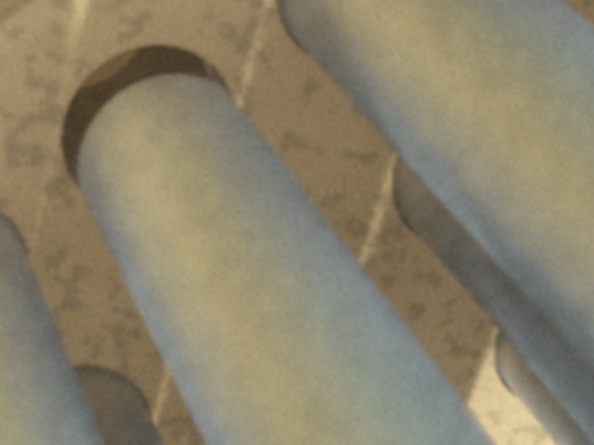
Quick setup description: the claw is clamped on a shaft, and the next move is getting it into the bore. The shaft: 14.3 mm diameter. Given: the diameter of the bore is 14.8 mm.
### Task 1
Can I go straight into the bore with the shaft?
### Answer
Yes. It's lined up and straight, so slide it straight in.
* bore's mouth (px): (148, 131)
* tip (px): (165, 160)
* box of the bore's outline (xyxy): [61, 44, 234, 213]
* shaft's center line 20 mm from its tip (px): (230, 265)
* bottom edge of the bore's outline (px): (140, 213)
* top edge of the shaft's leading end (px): (173, 74)
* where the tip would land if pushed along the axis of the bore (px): (147, 131)
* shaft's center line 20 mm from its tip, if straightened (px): (230, 264)
